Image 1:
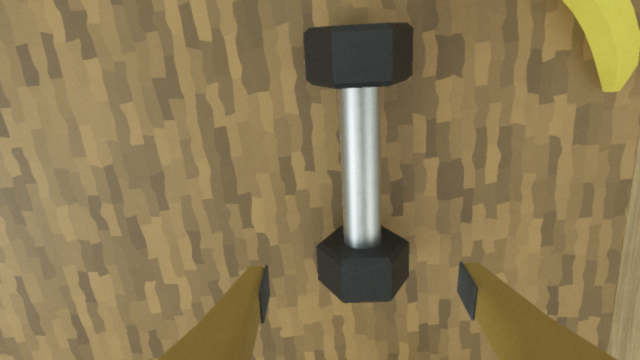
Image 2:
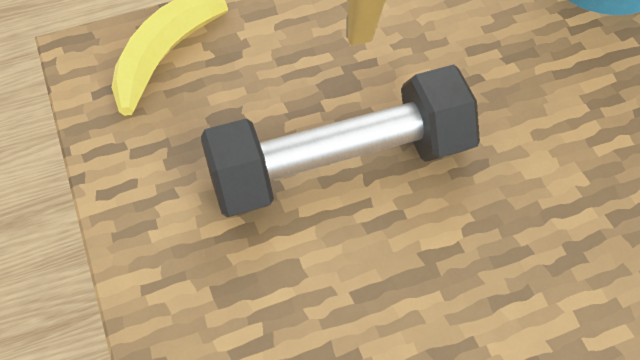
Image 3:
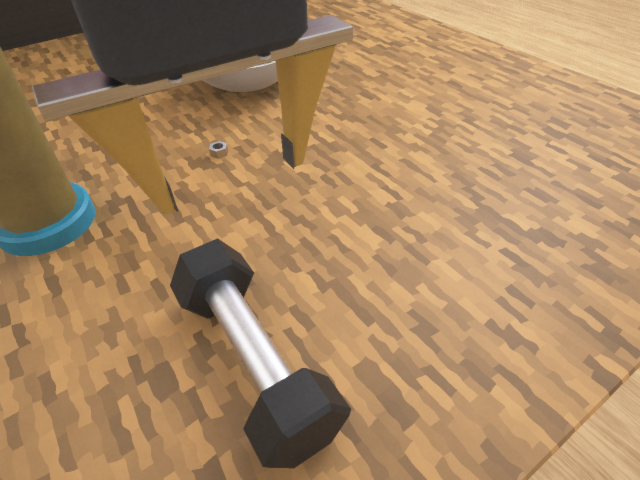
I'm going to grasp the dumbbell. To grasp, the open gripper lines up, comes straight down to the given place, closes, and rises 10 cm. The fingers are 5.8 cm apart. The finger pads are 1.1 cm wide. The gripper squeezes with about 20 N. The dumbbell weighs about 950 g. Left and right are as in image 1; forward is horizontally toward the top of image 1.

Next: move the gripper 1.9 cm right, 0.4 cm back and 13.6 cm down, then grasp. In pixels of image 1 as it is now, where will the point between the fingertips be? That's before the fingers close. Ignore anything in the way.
(376, 163)

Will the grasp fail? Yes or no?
No
